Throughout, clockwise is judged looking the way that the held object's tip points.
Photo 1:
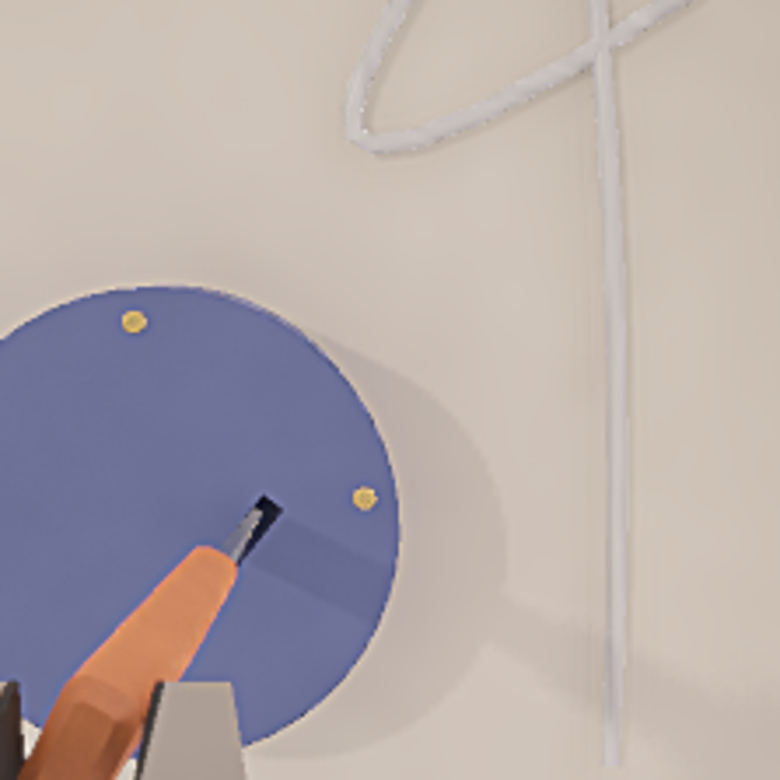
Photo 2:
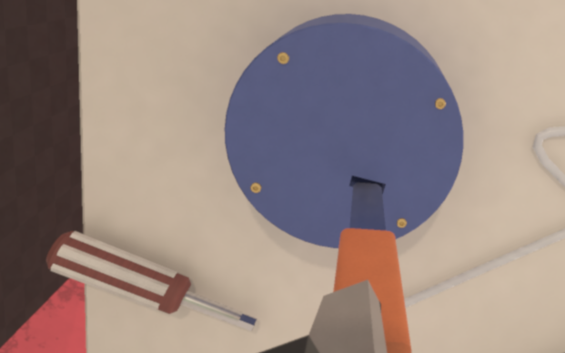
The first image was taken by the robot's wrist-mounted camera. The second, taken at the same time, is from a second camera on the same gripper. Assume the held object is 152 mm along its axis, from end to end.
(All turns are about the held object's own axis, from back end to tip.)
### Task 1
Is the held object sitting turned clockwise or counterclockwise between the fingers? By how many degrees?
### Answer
clockwise, 28°
